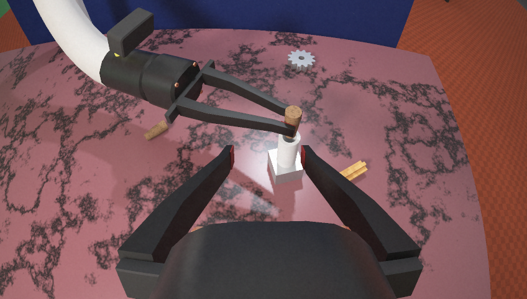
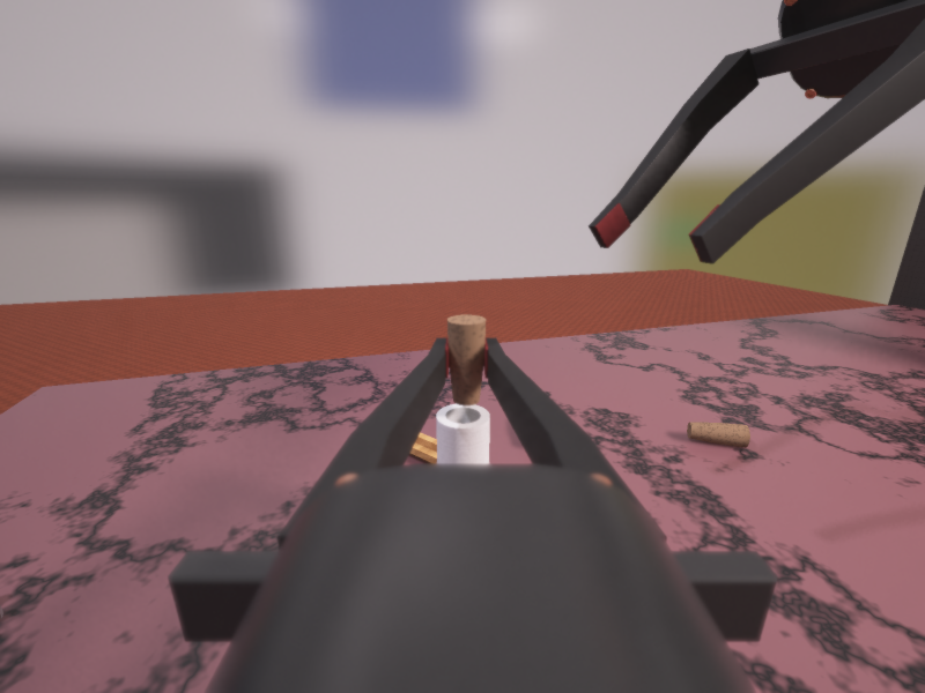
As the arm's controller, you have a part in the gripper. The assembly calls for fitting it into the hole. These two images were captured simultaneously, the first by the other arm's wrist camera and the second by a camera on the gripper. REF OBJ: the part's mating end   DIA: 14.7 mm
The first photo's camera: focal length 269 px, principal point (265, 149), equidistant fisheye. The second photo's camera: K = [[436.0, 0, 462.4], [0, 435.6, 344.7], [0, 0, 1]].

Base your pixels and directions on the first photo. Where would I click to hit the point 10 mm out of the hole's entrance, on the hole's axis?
(290, 131)

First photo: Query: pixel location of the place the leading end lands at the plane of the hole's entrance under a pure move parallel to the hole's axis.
(289, 137)

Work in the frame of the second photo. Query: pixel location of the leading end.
(466, 400)

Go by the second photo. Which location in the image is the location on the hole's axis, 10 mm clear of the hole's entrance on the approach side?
(463, 393)

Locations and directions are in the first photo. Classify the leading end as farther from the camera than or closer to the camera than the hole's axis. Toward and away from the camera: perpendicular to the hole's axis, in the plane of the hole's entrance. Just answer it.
Closer

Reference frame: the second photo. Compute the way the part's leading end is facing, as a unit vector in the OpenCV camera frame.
[0.00, 0.95, 0.31]

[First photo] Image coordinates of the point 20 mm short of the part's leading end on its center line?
(292, 122)

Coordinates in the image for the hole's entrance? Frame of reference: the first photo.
(289, 136)

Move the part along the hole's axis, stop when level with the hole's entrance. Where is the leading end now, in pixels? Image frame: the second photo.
(466, 414)

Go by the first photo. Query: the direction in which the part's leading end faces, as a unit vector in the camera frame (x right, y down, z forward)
[-0.01, 0.53, 0.85]

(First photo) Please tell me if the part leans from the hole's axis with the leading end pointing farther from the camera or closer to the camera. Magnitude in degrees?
0.0°

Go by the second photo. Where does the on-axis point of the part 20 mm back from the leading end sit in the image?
(466, 356)

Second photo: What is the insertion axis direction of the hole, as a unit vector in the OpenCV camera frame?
[0.00, 0.95, 0.31]

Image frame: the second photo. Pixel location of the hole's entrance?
(463, 415)

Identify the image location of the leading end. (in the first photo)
(290, 134)
